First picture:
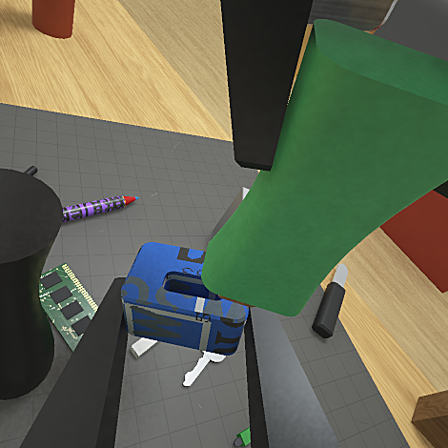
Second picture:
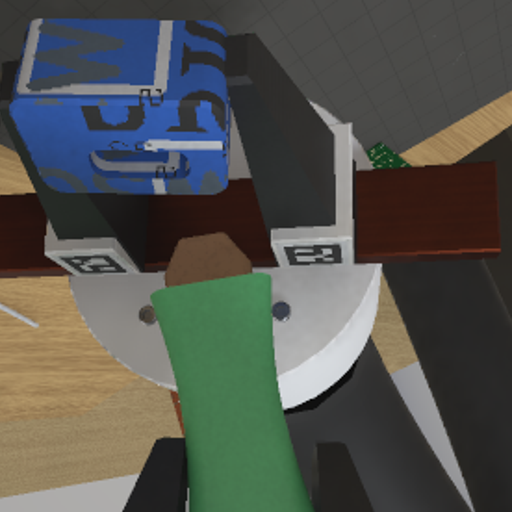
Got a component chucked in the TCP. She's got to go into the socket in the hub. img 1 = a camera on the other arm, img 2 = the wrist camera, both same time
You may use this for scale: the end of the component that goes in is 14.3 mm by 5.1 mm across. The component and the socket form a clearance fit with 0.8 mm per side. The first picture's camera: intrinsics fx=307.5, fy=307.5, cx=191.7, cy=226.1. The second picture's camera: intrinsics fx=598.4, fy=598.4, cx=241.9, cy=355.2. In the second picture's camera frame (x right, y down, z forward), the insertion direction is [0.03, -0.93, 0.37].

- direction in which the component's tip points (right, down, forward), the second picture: [-0.17, -0.96, 0.22]
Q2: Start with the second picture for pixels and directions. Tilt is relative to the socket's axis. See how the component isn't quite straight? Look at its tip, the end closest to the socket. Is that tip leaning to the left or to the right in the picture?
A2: Left
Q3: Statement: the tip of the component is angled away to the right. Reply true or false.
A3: false
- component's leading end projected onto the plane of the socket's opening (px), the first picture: [230, 319]
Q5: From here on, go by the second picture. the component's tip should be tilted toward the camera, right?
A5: no
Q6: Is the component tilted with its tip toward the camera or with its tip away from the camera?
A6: It's tilted 7° with its tip toward the camera.
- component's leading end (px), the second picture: [202, 239]
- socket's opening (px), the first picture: [194, 285]
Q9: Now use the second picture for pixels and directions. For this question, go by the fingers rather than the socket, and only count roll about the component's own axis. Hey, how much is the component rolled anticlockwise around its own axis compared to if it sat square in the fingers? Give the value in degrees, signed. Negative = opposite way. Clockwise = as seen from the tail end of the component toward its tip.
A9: -1
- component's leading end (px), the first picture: [236, 296]
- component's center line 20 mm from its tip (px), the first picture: [278, 243]
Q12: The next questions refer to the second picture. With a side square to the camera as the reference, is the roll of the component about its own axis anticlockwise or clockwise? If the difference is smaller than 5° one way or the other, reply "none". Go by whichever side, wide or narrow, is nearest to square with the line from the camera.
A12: none
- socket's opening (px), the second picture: [139, 165]
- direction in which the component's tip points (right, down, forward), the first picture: [-0.23, 0.61, 0.76]
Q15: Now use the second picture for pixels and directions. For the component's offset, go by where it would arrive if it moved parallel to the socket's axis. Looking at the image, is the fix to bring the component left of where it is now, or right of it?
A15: The fix is to bring it left.
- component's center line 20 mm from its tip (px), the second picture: [222, 354]
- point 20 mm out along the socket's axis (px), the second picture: [127, 275]
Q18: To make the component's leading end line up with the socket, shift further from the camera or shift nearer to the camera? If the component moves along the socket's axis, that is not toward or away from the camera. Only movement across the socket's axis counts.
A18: nearer
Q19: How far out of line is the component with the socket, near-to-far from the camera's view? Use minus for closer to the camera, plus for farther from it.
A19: +6.0 mm
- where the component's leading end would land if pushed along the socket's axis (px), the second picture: [204, 196]
